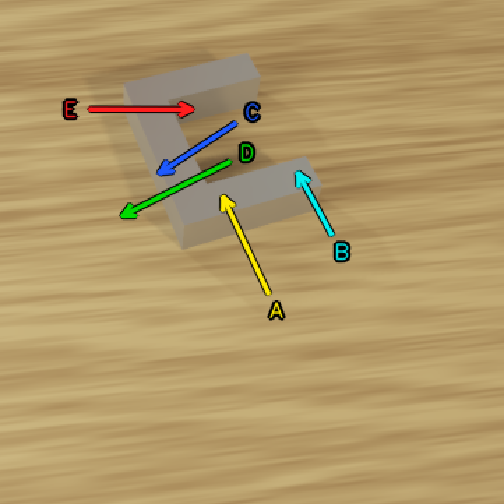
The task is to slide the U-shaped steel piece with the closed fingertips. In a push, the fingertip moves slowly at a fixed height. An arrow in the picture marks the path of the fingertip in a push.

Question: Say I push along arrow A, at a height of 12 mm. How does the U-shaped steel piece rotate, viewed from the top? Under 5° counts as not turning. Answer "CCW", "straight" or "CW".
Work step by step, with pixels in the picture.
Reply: The push goes from (268, 293) to (223, 197).
In the picture, it goes mostly up.
The center of mass is at (203, 149).
The push's line passes through the center of mass.
Pushing up, through the center of mass, slides it with almost no turn.
Answer: straight
